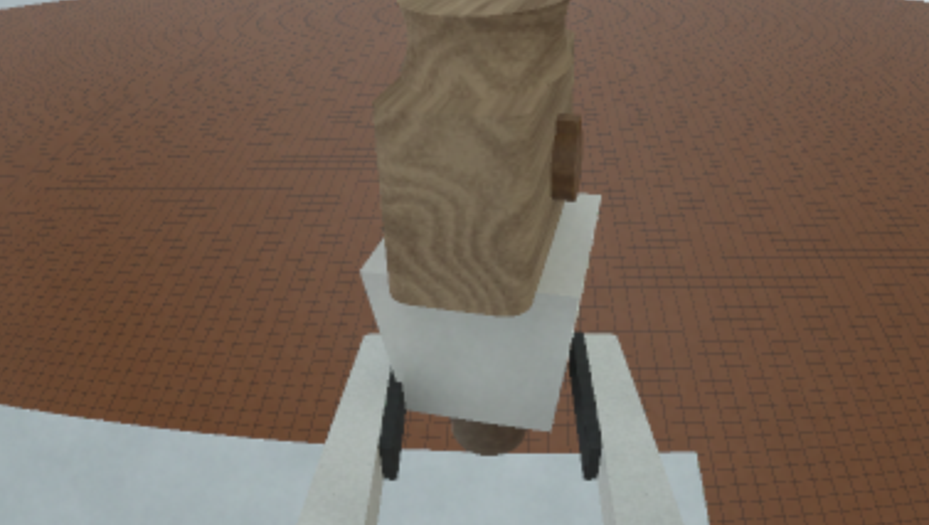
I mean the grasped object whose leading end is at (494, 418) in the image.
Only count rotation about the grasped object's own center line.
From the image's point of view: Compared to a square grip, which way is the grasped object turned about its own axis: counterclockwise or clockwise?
Clockwise
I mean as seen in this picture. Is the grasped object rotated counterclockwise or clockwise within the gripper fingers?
Clockwise
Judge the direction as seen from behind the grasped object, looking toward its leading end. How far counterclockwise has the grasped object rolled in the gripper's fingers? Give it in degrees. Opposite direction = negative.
-13.2
